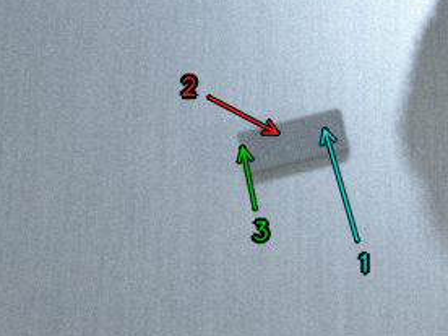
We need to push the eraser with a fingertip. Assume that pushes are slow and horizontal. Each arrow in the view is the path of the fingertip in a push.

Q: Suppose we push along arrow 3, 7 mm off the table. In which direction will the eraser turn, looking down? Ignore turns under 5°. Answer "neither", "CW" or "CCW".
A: CW

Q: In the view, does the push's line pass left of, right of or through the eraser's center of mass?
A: Left of it

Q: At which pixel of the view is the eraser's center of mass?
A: [294, 142]

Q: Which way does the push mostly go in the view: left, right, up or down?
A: up

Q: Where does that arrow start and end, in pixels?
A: From [255, 209] to [242, 147]
